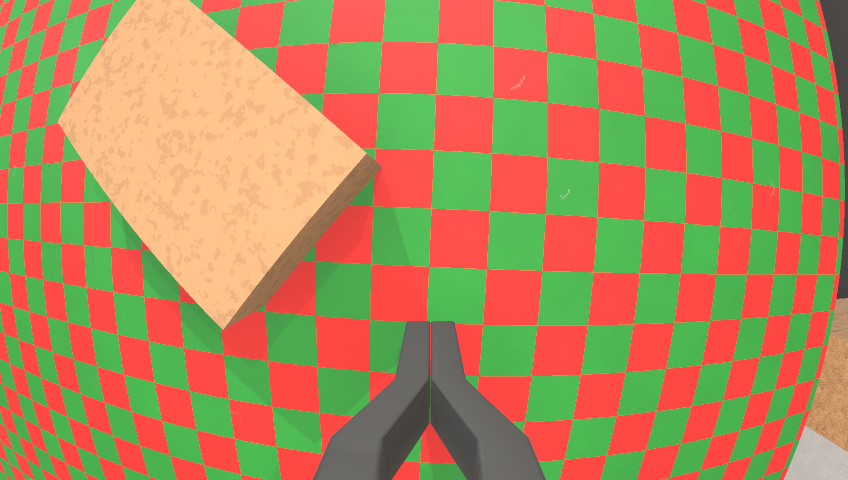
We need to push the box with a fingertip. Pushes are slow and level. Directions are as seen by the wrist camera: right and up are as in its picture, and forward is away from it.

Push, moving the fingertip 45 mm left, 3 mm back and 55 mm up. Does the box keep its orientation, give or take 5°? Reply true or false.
false
